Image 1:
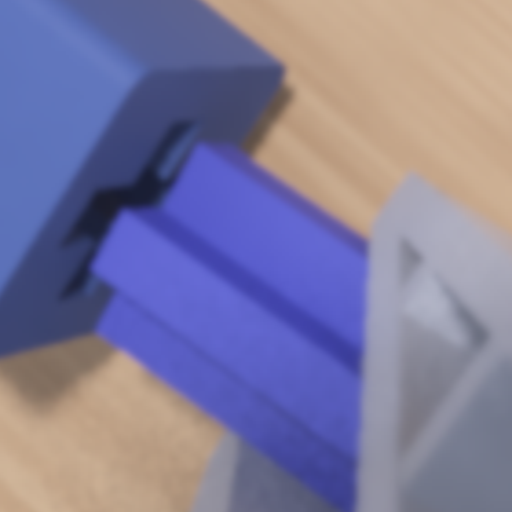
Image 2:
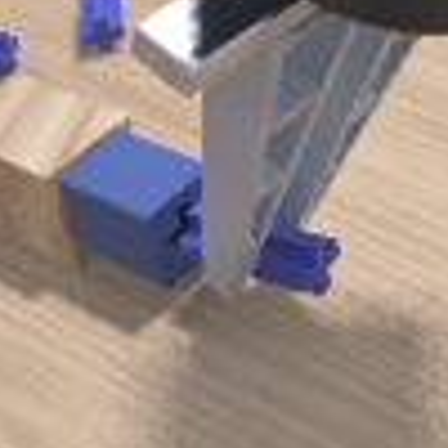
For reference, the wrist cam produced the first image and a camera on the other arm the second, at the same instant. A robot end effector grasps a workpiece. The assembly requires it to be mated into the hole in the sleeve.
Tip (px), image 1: (163,237)
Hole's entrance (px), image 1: (130,210)
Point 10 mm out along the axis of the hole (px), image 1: (247,306)
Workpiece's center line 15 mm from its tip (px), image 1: (345,367)
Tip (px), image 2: (198,231)
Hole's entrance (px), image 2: (189,227)
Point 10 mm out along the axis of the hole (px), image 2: (221,241)
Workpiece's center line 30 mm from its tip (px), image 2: (305,261)
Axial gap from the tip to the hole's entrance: 2.8 mm
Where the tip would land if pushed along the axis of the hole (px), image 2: (189,227)
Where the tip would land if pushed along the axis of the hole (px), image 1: (129,210)
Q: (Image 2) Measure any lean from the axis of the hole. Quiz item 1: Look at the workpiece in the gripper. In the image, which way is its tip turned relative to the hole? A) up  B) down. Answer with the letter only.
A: B
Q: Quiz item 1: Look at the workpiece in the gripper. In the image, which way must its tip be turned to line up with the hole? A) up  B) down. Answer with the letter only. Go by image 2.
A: A
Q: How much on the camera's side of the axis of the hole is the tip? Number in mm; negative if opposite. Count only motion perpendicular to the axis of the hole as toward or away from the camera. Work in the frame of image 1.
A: 0.0
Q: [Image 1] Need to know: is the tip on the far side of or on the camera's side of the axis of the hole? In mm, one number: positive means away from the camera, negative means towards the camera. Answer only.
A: 0.0
